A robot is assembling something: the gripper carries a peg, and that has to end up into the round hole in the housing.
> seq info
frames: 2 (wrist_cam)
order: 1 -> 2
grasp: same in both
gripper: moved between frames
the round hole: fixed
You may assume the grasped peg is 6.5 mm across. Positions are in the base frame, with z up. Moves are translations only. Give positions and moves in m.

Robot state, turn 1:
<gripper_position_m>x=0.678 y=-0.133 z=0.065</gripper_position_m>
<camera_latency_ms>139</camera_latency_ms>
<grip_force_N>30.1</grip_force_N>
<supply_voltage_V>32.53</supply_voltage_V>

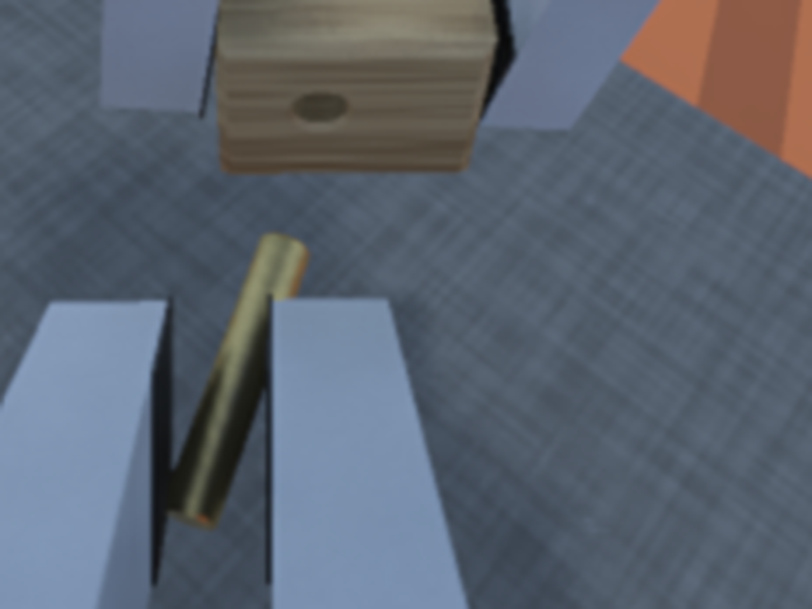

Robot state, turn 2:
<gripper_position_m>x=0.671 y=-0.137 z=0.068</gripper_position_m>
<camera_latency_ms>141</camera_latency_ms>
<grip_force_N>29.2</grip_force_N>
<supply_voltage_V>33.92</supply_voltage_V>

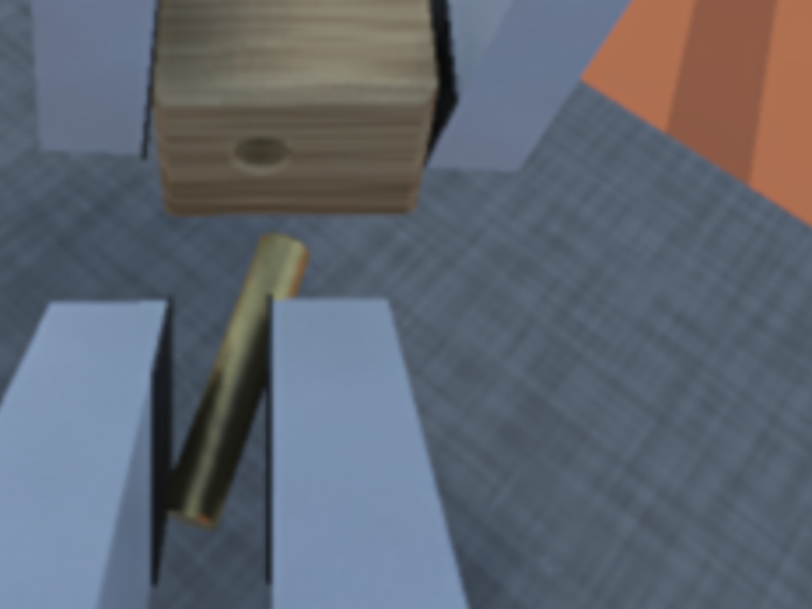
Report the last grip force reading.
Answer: 29.2 N

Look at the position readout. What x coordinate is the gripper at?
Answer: 0.671
